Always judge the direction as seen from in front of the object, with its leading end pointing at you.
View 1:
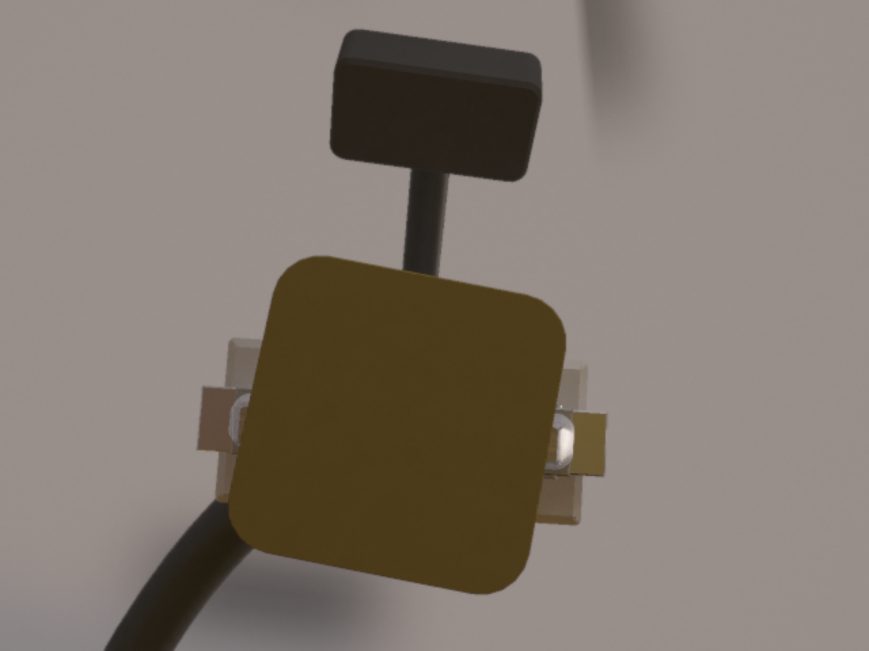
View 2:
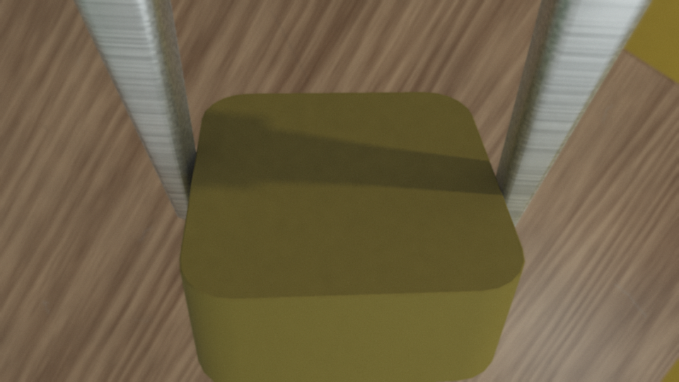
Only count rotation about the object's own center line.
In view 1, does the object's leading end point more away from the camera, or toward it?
toward
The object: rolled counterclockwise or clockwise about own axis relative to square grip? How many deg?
clockwise, 7.3°
